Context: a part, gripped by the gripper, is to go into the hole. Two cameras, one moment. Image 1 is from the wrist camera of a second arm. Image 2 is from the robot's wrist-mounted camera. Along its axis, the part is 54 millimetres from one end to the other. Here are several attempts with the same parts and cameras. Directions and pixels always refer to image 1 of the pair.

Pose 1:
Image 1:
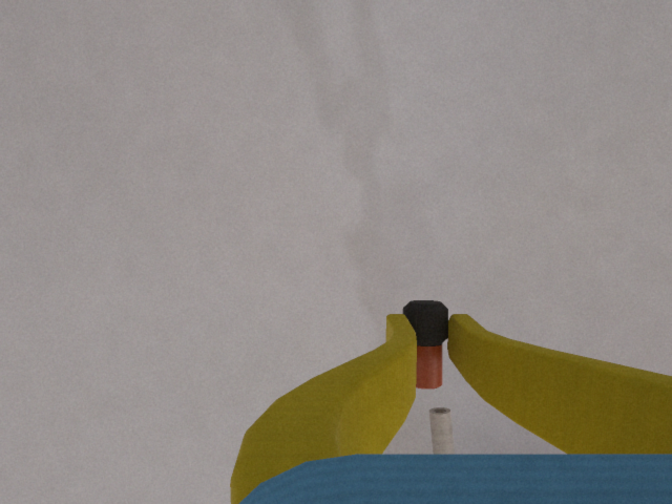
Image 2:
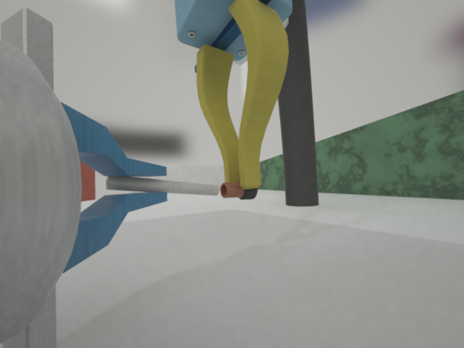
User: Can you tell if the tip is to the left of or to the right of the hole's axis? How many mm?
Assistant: right, 4.3 mm

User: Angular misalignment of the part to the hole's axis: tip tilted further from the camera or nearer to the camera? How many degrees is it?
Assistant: further, 2.8 degrees
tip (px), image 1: (439, 410)
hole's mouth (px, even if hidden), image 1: (424, 384)
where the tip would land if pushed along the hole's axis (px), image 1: (439, 384)
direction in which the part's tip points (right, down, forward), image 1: [-0.09, -1.00, 0.03]

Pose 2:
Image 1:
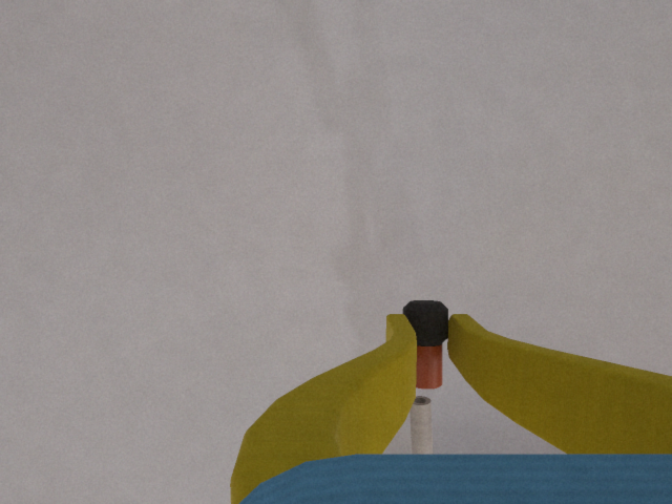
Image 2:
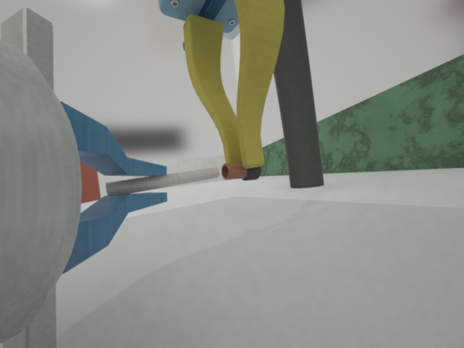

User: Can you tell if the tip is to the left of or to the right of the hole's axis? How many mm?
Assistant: left, 1.4 mm

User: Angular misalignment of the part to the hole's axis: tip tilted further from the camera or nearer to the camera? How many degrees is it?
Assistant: nearer, 5.5 degrees
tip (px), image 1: (420, 400)
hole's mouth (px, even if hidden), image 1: (424, 384)
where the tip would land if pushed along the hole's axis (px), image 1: (420, 384)
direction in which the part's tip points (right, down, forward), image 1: [-0.06, -0.99, -0.12]

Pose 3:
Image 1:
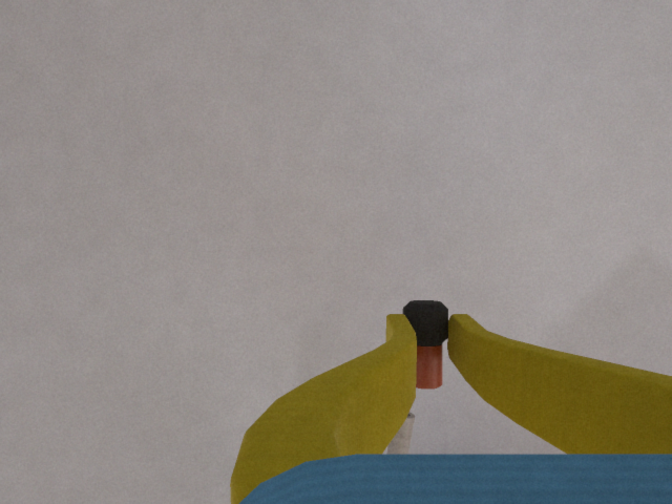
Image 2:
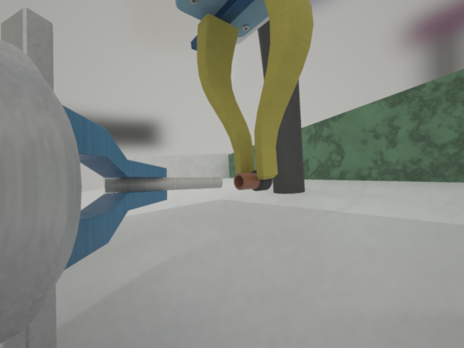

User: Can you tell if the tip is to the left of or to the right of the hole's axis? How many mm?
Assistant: left, 5.9 mm

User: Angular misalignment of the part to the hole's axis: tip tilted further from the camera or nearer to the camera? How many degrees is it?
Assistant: further, 2.4 degrees
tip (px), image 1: (404, 414)
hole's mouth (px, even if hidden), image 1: (424, 384)
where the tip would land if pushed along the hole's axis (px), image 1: (404, 384)
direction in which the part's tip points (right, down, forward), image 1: [0.17, -0.99, -0.02]

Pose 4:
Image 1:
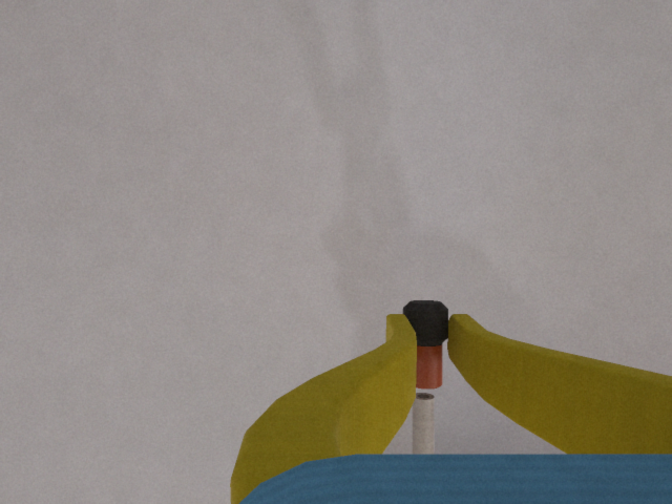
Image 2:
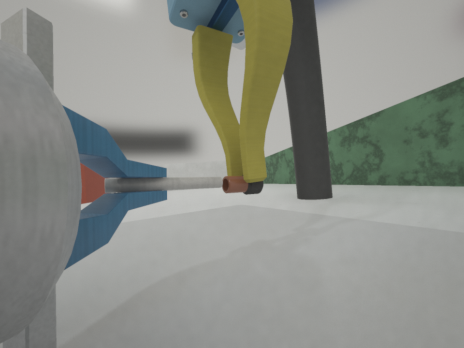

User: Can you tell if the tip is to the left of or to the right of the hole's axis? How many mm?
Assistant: left, 0.4 mm

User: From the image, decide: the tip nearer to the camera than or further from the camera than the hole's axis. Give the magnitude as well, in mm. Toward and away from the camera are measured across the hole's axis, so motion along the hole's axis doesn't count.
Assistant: nearer, 1.6 mm

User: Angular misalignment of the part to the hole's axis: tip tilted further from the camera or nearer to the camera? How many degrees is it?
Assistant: nearer, 0.1 degrees
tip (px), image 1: (423, 396)
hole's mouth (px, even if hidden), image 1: (424, 384)
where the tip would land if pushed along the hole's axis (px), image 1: (423, 385)
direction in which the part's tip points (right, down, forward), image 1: [0.00, -1.00, -0.04]

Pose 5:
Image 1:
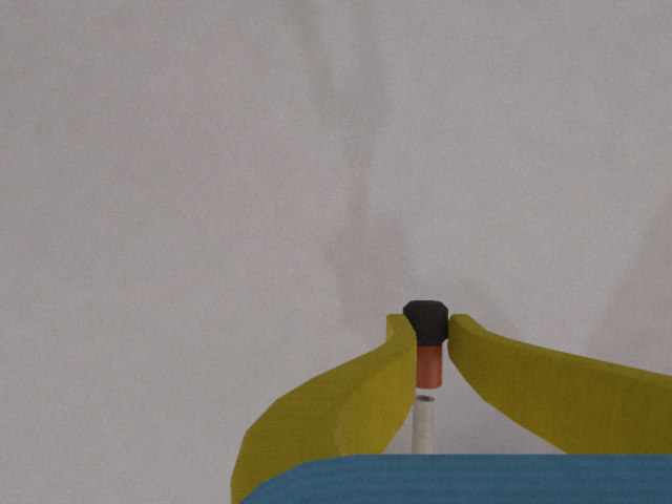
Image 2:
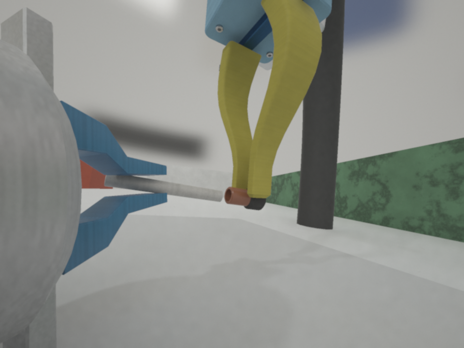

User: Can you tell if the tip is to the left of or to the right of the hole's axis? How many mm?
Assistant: left, 0.2 mm

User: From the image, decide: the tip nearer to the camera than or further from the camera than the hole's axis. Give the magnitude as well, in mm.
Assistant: further, 1.3 mm

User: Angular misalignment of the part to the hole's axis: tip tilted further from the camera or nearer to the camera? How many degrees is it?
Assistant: further, 0.6 degrees
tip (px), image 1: (423, 398)
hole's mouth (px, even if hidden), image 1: (424, 384)
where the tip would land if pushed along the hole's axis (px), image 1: (424, 382)
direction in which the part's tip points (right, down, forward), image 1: [0.04, -1.00, -0.03]

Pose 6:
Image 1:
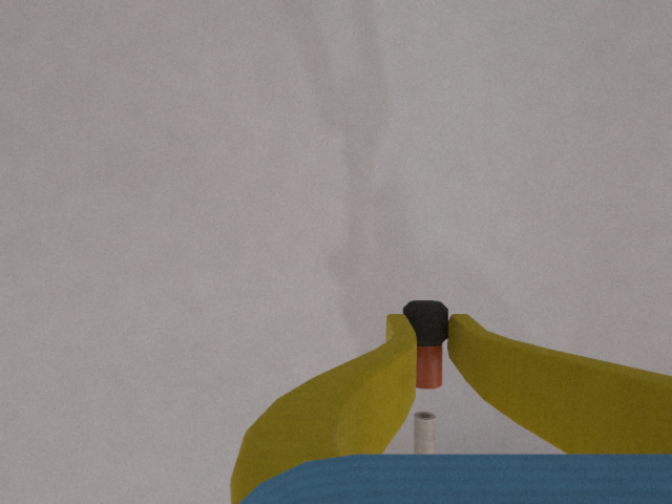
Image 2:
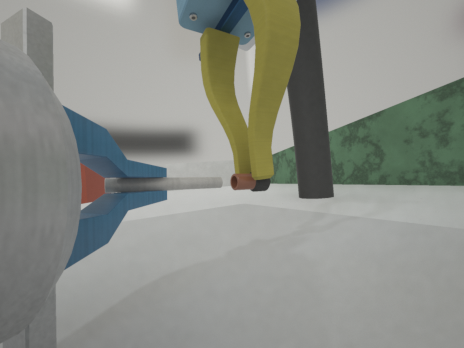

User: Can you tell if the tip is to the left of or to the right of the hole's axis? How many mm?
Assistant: 0.0 mm

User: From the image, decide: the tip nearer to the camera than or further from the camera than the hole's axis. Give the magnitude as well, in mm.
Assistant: 0.0 mm

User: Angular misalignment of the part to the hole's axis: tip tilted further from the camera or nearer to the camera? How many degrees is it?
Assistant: 0.0 degrees
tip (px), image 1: (424, 415)
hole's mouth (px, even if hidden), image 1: (424, 384)
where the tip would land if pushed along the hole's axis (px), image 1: (424, 384)
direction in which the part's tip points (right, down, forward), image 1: [0.00, -1.00, -0.04]
